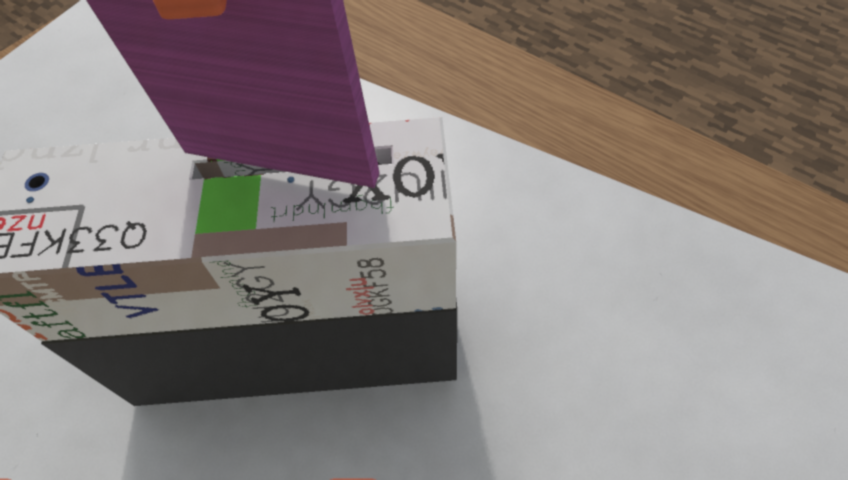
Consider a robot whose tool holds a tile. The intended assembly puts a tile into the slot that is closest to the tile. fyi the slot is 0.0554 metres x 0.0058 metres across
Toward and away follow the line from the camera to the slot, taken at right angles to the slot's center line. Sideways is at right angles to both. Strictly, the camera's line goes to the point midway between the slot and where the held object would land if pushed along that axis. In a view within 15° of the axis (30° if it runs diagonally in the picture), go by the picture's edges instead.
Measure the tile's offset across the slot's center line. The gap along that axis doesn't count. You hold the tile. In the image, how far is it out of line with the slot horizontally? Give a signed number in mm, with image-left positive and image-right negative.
+3.1 mm

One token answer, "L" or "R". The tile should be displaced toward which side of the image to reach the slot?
R

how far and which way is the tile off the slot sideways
3.1 mm left

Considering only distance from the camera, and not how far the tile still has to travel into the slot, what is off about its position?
It is too close to the camera

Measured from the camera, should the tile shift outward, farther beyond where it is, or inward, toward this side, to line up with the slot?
Outward

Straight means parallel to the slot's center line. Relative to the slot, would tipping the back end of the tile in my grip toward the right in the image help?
Yes

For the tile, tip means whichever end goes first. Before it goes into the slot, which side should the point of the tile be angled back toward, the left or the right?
It should be angled back toward the left.

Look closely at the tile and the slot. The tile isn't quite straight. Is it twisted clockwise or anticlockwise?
clockwise
